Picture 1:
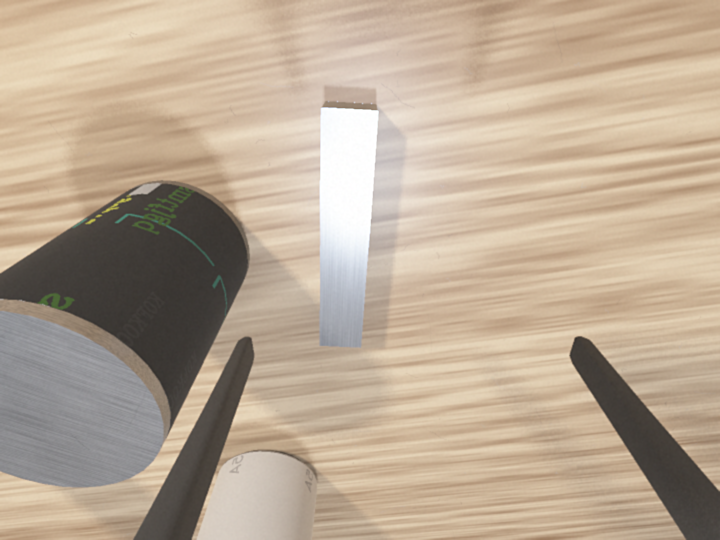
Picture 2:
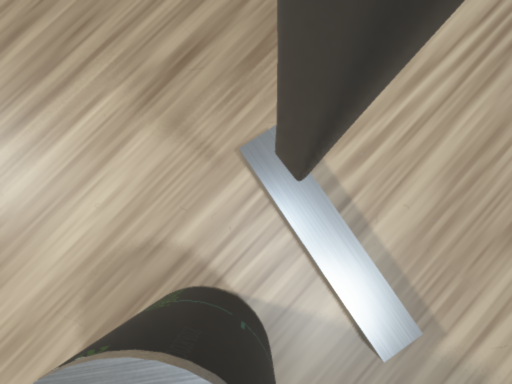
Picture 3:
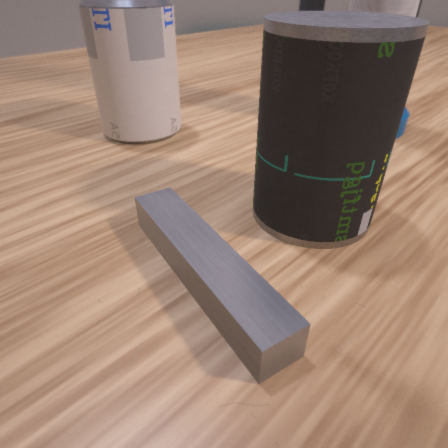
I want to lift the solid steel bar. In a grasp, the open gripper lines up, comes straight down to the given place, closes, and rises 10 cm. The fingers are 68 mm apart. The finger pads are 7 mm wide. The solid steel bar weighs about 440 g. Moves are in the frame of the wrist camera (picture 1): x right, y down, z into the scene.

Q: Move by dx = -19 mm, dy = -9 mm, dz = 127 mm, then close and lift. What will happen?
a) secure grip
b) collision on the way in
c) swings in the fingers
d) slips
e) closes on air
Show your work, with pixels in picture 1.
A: Open fingertips: (280, 284) and (411, 284)
Their height above the table: 12 mm
Way in: clear.
The fingers overlap it by 8 mm from their tips.
Width at the pads: 22 mm
Once gripped, the pads press on it head-on.
Weight: about 440 g
Center of mass: (345, 237), 26 mm horizontally from the middle of where it's gripped
The pads can hold that.
Answer: a

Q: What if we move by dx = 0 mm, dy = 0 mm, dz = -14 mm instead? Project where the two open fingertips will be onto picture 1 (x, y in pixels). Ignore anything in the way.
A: (233, 361) and (610, 361)

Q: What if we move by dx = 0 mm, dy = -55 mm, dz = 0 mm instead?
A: (253, 92) and (571, 89)
